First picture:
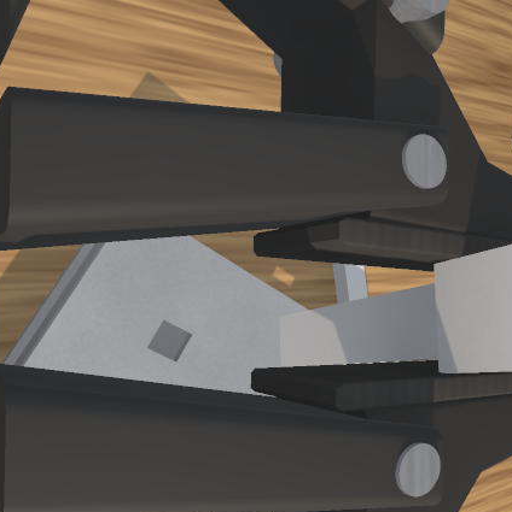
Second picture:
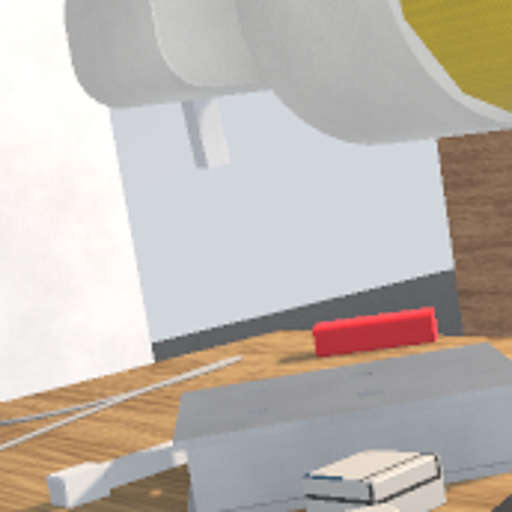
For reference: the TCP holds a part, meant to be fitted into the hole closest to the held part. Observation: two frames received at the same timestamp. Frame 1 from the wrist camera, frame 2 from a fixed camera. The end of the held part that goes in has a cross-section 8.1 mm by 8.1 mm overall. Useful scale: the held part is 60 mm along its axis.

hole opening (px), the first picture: [170, 341]
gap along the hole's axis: 82.1 mm

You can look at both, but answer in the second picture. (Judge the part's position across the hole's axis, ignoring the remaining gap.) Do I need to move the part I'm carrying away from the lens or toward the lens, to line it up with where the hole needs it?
I need to move it away from the lens.

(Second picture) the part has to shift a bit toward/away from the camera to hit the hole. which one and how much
away, 7.2 mm

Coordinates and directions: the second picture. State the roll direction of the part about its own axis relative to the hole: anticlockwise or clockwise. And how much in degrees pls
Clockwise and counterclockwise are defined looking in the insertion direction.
anticlockwise, 28 degrees
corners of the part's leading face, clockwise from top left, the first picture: [279, 316], [326, 317], [328, 365], [280, 368]

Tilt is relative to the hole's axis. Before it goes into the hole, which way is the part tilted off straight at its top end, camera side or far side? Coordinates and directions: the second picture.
Camera side
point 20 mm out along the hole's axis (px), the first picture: [198, 344]
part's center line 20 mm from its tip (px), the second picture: [198, 102]

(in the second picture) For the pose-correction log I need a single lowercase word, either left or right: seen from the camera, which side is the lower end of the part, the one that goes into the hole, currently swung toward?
right

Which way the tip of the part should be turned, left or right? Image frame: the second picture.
It should be turned to the left.
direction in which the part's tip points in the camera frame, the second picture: [0.20, 0.94, 0.28]
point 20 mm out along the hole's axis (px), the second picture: [246, 353]
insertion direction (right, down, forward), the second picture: [0.15, 0.97, 0.18]
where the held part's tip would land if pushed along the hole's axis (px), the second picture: [256, 416]
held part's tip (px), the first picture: [304, 341]
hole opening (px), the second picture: [256, 412]
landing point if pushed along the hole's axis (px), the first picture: [144, 327]
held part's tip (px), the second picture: [213, 165]

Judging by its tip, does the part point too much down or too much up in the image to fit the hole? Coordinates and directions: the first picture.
down

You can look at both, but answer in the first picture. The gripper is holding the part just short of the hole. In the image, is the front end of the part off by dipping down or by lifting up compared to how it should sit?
down
